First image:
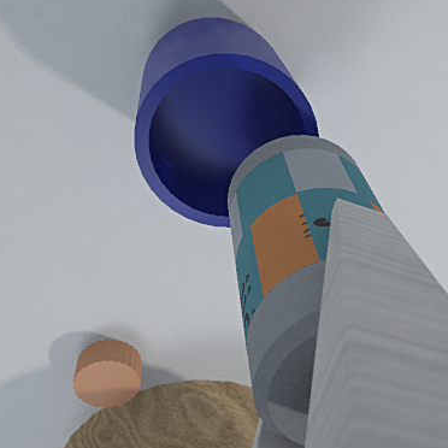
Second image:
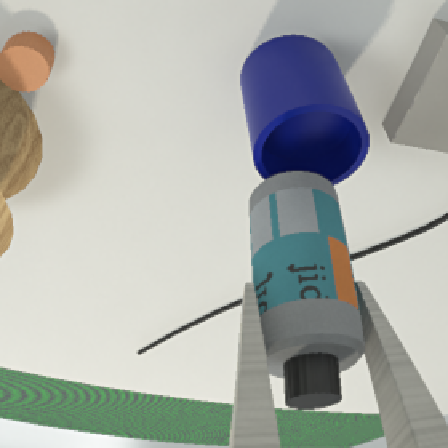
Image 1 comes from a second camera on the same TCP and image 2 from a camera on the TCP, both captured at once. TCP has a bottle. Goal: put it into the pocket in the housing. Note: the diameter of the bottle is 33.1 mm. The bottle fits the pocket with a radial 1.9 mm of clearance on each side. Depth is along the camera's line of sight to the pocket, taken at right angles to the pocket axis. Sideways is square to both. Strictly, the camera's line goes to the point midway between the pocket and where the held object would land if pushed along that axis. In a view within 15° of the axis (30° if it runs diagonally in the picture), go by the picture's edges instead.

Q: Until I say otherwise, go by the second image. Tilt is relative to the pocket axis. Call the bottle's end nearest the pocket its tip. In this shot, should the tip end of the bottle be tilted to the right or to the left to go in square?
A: It should be tilted to the left.
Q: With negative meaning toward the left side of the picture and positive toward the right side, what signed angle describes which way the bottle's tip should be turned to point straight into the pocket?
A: -3°
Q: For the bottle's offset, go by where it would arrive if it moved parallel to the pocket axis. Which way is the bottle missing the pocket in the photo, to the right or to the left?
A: It's missing it to the left.
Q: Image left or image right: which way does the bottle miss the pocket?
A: Image left
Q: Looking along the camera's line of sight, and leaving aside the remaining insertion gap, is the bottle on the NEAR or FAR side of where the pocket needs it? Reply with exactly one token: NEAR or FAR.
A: FAR
